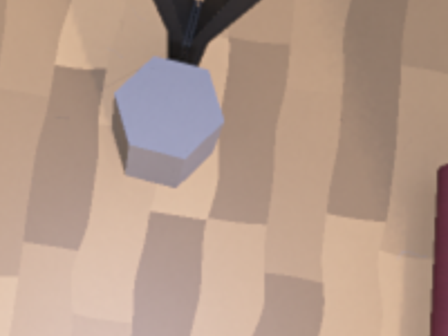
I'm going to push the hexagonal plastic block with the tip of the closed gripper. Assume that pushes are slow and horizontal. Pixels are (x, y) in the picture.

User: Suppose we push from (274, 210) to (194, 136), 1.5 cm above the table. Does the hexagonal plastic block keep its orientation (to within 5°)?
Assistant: No
